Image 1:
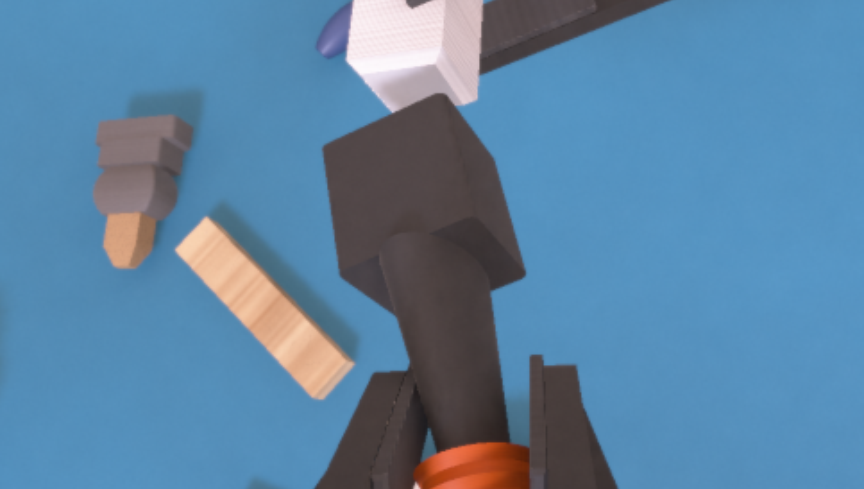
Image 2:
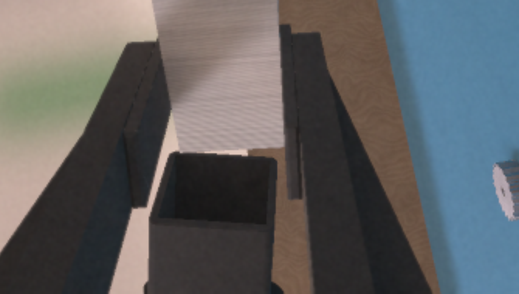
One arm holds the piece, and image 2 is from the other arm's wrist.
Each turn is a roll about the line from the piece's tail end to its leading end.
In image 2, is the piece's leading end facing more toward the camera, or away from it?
toward
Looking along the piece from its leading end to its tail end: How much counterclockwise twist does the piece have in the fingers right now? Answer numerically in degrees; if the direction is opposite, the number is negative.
-19
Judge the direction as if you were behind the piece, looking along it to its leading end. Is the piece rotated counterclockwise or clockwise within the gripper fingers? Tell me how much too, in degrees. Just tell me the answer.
19° counterclockwise
